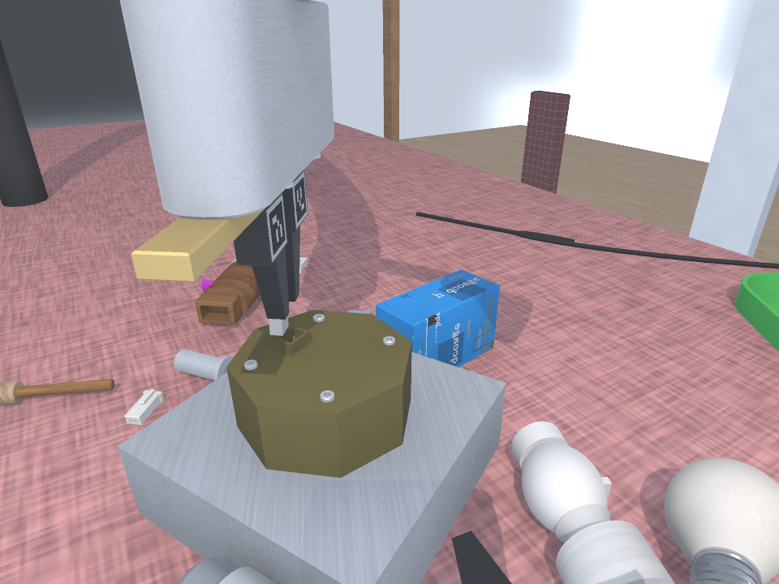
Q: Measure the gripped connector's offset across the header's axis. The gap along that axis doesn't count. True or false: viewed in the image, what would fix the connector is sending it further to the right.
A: True
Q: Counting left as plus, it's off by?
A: 4 mm
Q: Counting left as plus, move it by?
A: -4 mm
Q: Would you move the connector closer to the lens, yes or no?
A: Yes
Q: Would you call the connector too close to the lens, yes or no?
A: No
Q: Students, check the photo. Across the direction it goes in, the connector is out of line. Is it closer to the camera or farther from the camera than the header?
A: Farther
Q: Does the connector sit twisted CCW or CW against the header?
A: It sits twisted 26° CCW.
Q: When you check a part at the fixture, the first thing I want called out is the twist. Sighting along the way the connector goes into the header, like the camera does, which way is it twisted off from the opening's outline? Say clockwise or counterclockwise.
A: counterclockwise
